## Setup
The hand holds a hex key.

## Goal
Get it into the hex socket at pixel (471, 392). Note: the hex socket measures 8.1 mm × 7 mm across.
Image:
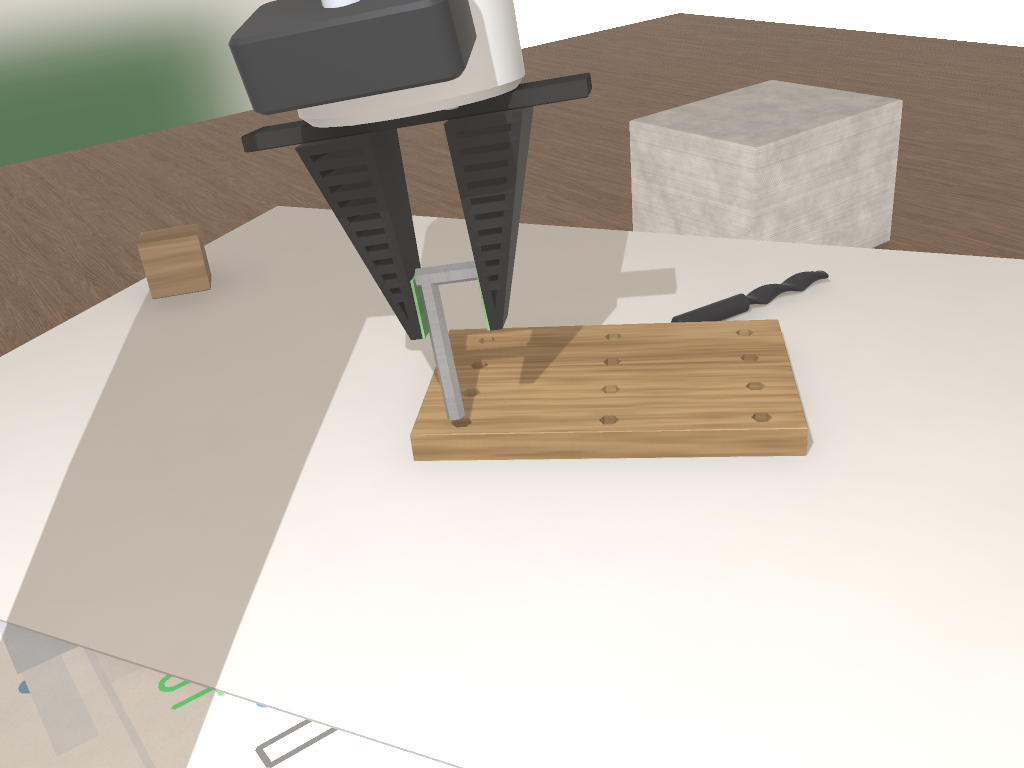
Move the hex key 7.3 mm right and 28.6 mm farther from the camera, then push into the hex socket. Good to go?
Not yet. Swing the hex key's top 4 degrees right and 7 degrees closer to the camera, pivoting on its tip. Then make that move, and slide it straight in.
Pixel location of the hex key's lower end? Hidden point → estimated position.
[456, 417]
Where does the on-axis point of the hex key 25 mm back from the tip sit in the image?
[444, 359]
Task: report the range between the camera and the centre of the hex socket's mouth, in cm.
43.3 cm
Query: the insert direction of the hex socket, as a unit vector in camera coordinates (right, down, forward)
[0.09, 0.88, 0.47]
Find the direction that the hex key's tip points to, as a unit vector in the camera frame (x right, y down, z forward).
[0.17, 0.92, 0.36]
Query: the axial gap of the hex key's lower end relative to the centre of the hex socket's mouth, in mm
5.1
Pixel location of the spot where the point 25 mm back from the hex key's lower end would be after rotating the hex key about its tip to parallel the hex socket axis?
[449, 361]
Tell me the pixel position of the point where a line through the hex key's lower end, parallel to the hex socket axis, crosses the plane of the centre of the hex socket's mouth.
[457, 428]
